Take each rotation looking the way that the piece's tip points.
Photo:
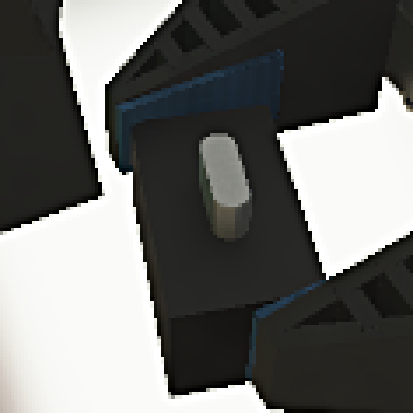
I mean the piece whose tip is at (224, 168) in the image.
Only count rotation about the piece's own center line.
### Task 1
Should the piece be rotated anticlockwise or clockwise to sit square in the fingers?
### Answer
Clockwise
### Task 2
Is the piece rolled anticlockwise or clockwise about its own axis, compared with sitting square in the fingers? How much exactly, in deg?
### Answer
Anticlockwise, 17°
